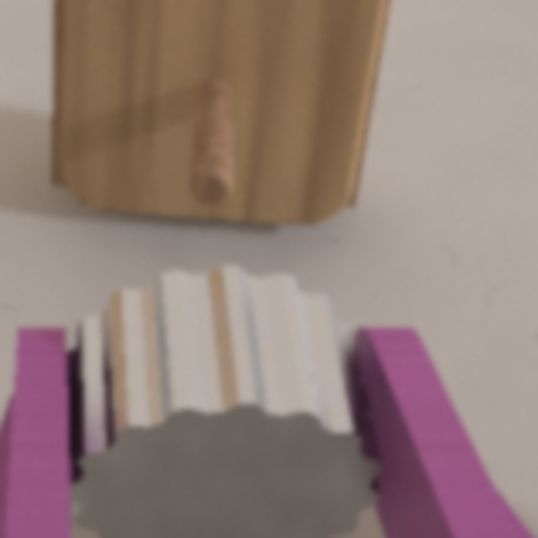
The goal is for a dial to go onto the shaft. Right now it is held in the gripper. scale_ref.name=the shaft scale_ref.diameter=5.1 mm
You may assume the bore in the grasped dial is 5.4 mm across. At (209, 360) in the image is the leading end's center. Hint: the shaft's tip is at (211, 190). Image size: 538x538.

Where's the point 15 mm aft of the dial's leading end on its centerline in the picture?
(223, 494)
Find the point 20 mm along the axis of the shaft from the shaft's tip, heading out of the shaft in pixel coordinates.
(209, 295)
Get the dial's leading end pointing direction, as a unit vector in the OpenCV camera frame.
[0.00, -0.71, 0.70]
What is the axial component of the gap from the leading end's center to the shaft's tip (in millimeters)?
32.9 mm
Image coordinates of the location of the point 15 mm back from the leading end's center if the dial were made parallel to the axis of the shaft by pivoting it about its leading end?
(206, 474)
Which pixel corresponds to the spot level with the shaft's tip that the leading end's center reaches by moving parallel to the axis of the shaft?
(213, 174)
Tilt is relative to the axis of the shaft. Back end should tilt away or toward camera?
toward
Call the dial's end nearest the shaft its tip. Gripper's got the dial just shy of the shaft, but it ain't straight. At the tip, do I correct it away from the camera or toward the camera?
Away
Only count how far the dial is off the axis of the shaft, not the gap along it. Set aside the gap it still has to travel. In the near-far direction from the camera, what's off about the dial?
It's too near the camera.
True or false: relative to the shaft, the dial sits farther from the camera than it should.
False
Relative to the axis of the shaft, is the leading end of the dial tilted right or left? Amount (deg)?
Left, 6°
